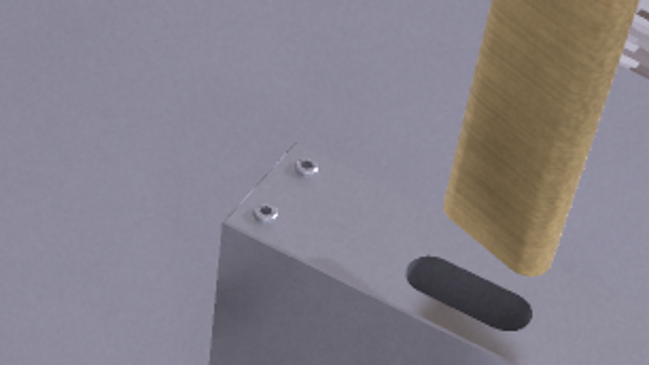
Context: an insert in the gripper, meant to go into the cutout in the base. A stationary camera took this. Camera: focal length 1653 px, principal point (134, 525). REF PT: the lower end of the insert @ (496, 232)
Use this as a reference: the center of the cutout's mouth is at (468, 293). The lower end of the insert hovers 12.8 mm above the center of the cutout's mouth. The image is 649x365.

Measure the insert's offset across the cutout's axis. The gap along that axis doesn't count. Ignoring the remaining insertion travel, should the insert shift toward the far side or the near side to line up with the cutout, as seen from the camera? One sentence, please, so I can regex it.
It should shift toward the near side.
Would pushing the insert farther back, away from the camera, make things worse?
Yes
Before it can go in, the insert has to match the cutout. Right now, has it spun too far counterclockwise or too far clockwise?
clockwise
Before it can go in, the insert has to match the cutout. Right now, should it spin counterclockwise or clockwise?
counterclockwise
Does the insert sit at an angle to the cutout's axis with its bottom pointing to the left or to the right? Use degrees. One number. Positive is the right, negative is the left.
0
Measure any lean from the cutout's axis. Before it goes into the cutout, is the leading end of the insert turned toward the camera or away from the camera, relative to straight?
away
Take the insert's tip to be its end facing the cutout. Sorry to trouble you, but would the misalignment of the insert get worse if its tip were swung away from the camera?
Yes
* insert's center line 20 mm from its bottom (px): (521, 145)
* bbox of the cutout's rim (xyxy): [406, 256, 532, 330]
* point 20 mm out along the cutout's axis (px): (492, 207)
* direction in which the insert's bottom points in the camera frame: [0.00, 0.52, 0.85]
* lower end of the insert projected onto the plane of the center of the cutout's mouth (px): (481, 286)
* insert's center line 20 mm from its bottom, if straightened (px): (523, 140)
